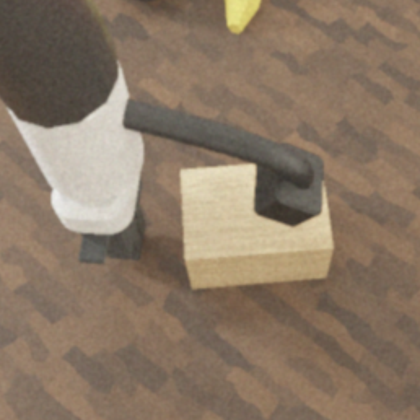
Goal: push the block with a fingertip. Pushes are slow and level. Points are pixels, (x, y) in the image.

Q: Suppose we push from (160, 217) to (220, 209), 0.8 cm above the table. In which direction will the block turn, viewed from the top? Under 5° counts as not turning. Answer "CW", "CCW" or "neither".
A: CW
